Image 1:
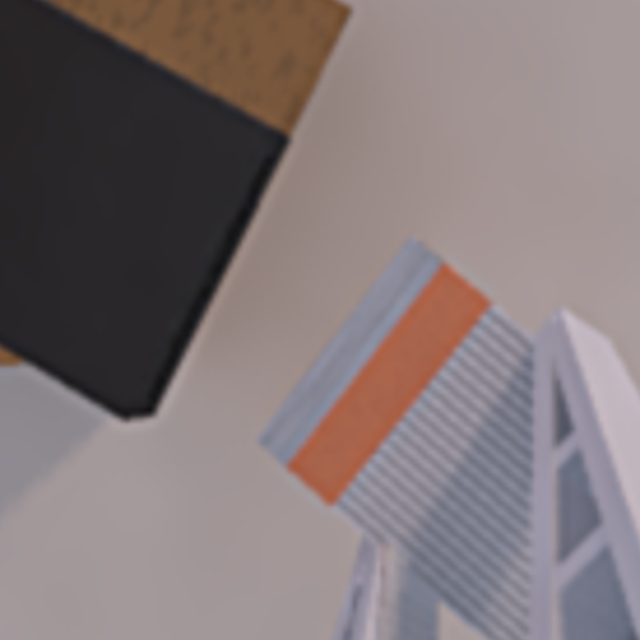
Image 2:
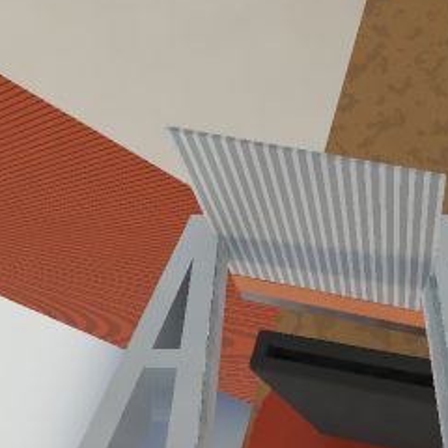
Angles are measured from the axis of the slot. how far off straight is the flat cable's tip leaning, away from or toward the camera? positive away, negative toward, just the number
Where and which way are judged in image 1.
-2.0°
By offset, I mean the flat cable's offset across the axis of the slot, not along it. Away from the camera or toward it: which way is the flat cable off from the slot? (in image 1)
away
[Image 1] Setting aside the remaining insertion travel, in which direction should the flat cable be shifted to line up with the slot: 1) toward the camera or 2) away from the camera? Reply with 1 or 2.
1
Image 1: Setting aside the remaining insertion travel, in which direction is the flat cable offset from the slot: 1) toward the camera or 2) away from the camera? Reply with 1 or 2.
2
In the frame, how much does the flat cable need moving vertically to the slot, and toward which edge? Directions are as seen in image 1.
1.0 mm, toward the bottom edge
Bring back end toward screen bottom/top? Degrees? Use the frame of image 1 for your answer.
Toward screen top, 10.2°
